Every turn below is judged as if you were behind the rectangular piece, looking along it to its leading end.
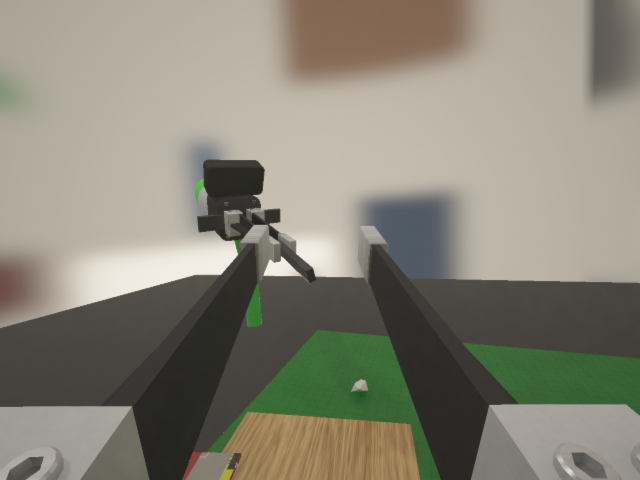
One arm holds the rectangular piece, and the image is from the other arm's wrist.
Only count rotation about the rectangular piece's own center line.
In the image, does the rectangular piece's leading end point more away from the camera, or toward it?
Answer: Toward
